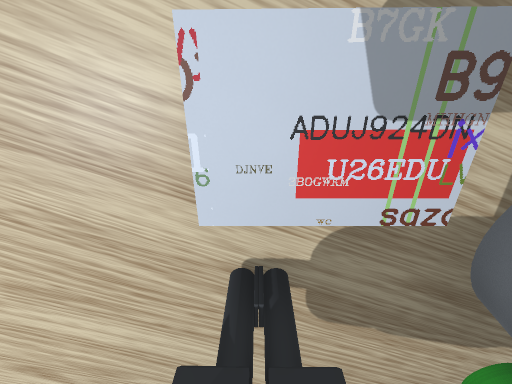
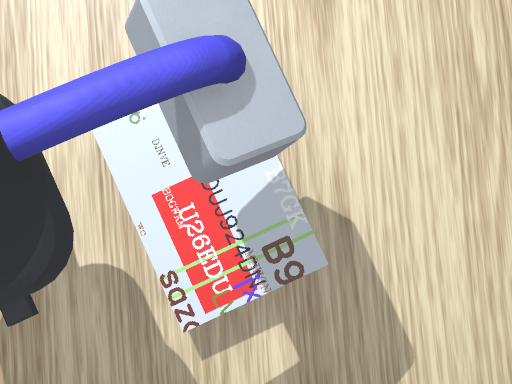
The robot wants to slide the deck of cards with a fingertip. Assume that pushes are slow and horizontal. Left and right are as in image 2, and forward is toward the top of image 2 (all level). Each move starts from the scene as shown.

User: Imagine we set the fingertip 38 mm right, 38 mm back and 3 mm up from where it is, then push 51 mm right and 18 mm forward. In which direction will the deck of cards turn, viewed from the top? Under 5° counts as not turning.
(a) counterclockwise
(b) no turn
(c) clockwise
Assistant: a

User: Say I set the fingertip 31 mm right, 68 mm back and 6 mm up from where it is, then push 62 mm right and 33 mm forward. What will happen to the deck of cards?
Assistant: It slides, and turns counterclockwise by about 30° (seen from above).

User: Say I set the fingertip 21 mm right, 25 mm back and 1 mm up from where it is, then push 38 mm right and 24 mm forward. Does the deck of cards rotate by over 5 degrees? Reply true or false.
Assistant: false

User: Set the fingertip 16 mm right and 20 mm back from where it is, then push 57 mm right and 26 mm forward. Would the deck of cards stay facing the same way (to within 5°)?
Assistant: Yes.

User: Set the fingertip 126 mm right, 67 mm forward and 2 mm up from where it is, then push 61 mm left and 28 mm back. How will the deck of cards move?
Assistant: It slides, and turns counterclockwise by about 30° (seen from above).
